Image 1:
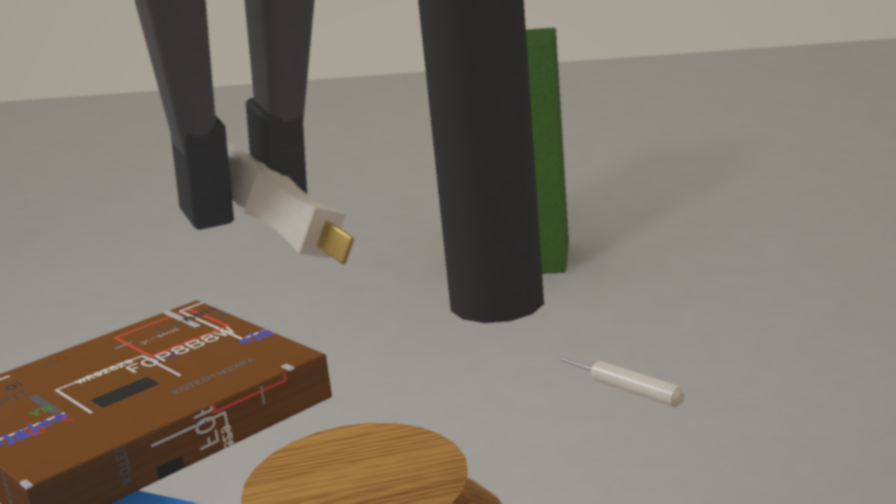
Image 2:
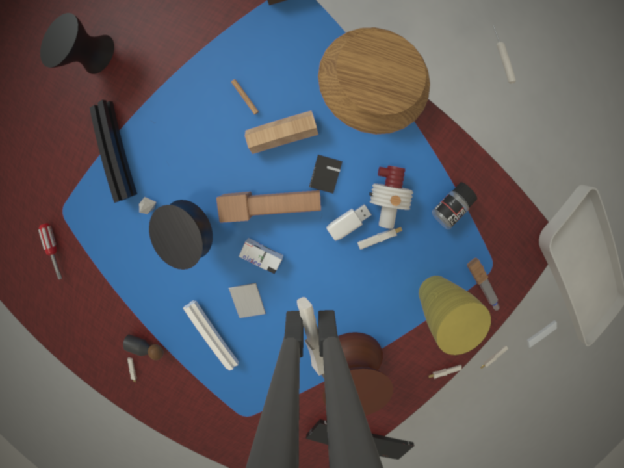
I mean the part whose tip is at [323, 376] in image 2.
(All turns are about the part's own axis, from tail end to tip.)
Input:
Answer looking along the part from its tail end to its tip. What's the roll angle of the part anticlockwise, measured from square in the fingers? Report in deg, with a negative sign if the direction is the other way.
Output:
26
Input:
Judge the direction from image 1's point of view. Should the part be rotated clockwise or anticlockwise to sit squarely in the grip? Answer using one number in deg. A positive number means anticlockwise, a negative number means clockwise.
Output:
26
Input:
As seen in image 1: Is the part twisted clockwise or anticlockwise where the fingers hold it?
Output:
clockwise
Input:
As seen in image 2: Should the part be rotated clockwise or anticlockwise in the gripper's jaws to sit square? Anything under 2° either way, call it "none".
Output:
clockwise
